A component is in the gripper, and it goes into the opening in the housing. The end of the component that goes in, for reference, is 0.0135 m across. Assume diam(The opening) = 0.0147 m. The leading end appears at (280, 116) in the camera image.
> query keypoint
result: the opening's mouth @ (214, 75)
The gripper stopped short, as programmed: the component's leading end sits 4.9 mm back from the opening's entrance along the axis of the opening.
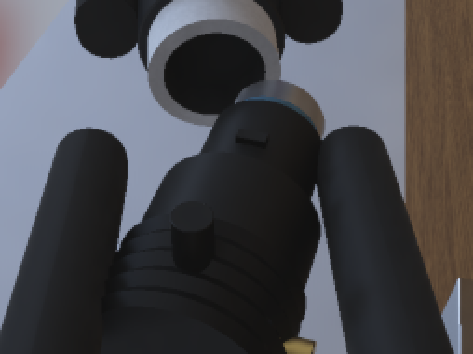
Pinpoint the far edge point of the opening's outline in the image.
(221, 114)

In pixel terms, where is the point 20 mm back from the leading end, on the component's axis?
(240, 212)

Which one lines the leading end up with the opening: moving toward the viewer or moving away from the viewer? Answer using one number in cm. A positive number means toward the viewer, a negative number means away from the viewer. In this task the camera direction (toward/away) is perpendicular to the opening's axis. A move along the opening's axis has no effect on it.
0.51

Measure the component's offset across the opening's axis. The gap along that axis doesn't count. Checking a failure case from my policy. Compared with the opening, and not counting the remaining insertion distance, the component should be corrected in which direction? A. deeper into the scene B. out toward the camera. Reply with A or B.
B

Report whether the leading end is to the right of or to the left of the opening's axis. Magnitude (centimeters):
right, 0.85 cm

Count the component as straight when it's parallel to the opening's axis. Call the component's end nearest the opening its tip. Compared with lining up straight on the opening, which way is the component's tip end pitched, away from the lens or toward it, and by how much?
Away from the lens, 2.7°

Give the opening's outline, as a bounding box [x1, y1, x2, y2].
[163, 32, 265, 114]

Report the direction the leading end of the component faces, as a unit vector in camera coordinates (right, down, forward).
[0.29, -0.65, 0.71]

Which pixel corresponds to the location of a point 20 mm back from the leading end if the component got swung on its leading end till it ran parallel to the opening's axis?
(297, 217)

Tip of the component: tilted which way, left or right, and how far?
20.7° to the right

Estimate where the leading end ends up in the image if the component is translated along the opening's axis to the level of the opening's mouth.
(276, 95)

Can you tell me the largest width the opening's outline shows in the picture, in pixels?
102 px

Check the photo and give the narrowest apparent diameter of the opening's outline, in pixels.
81 px

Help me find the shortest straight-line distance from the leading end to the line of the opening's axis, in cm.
0.99 cm
